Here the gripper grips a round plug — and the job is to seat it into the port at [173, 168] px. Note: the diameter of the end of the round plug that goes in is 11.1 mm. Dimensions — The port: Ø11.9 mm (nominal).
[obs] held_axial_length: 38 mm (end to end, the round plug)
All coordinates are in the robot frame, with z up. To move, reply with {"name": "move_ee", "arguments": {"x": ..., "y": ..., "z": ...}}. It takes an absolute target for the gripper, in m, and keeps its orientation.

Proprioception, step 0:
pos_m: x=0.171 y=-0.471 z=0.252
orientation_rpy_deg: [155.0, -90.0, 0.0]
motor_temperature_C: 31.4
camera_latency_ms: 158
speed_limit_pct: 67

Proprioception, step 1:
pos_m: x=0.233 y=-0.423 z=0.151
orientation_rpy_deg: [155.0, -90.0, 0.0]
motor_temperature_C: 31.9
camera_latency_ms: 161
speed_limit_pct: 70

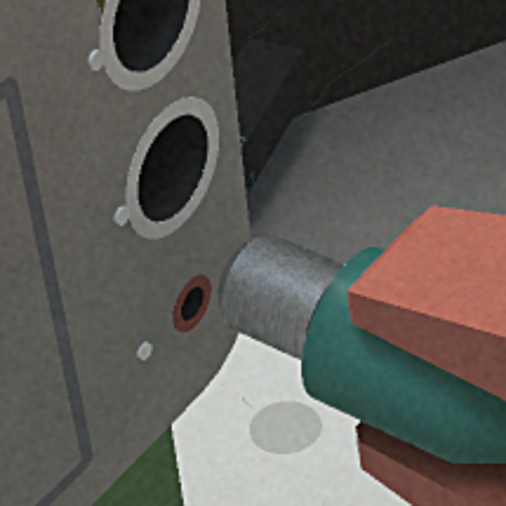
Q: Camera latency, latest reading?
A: 161 ms
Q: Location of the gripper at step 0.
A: x=0.171 y=-0.471 z=0.252
